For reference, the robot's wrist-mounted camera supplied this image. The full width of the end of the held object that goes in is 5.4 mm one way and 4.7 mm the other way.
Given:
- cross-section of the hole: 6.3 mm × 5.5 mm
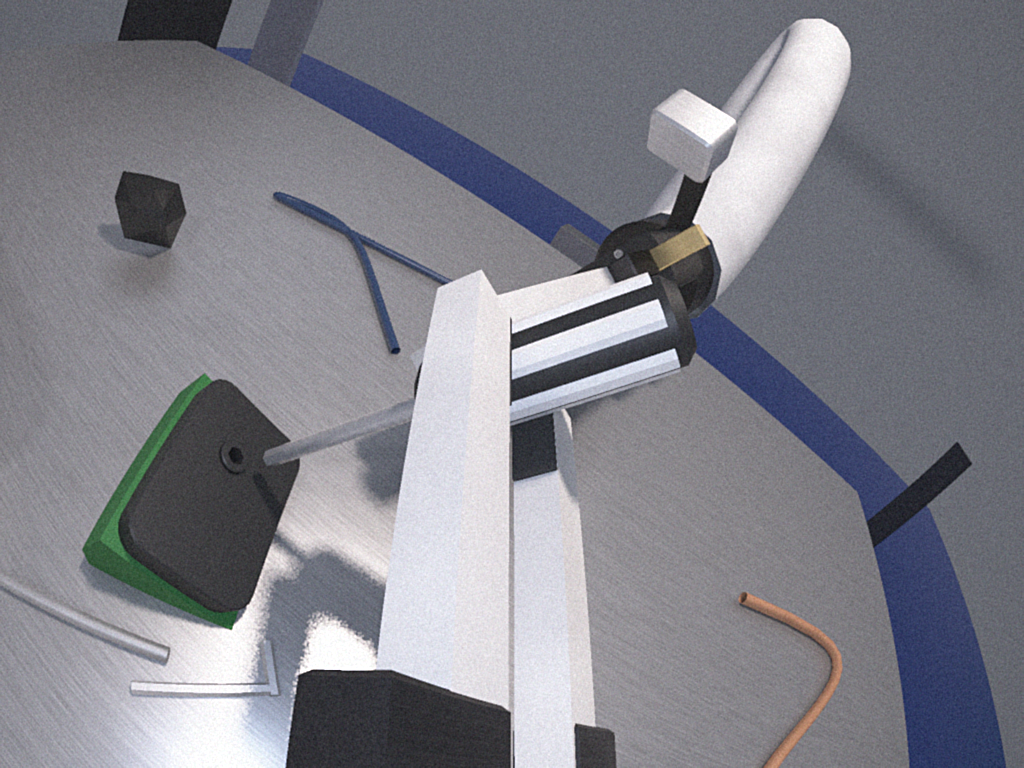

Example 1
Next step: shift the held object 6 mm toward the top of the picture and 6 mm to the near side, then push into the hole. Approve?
No. Swing the held object's rear end 4° toward the top of the picture, pivoting on its tip. Twist it 6° clockwise, as seen from its rear end. Then make that move, and slide it straight in.
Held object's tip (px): (268, 459)
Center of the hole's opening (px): (236, 455)
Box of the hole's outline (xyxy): [228, 446, 243, 464]
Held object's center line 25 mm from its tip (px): (324, 439)
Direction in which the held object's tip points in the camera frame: [-0.90, 0.30, 0.30]
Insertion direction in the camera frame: [-0.87, 0.37, 0.31]
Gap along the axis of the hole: 8 mm
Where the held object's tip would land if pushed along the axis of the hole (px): (255, 465)
